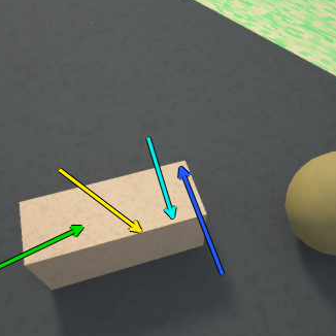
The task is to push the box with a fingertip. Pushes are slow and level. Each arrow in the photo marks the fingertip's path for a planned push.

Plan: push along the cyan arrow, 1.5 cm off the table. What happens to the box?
It slides, and turns clockwise by about 25° (seen from above).
